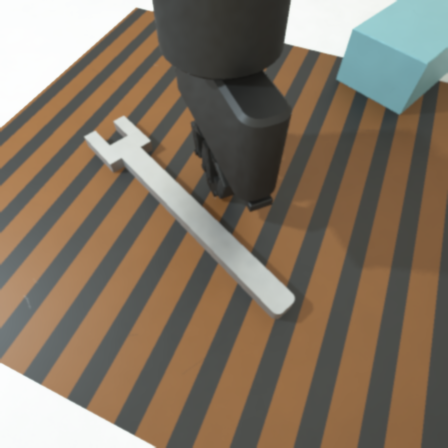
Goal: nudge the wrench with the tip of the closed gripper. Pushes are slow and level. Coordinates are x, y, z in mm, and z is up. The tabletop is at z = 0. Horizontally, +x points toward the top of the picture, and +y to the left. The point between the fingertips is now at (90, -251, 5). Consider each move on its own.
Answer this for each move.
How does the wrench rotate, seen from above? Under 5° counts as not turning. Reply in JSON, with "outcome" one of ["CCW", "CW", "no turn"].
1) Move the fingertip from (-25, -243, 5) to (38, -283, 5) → {"outcome": "CCW"}
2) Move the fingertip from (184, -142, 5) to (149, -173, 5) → {"outcome": "no turn"}
